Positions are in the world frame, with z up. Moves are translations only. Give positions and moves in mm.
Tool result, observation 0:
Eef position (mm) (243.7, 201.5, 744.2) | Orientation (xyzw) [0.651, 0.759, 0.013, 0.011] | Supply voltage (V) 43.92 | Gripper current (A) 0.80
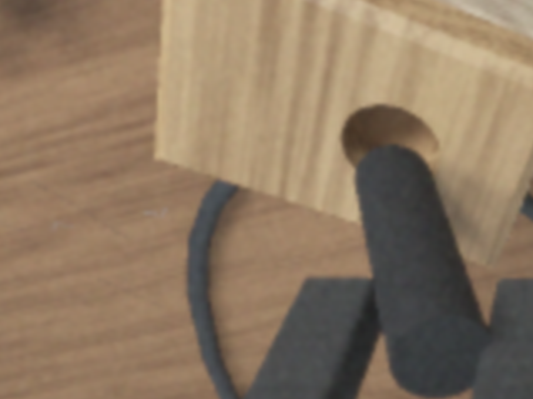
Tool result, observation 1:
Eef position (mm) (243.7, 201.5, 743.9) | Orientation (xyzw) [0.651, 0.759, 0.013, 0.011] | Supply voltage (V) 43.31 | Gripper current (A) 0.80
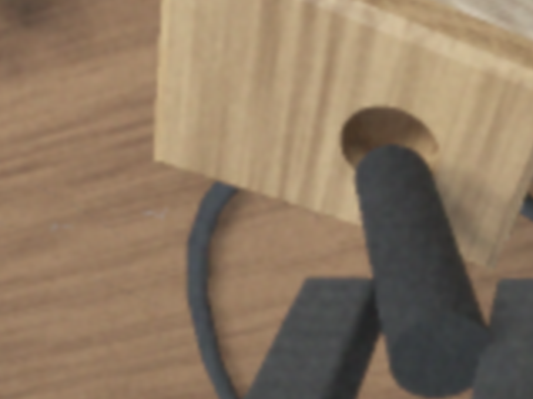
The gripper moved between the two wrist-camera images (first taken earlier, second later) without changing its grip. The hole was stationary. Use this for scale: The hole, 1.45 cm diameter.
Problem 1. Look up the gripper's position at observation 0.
(243.7, 201.5, 744.2)
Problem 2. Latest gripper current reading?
0.80 A
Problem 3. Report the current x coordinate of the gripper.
243.7 mm
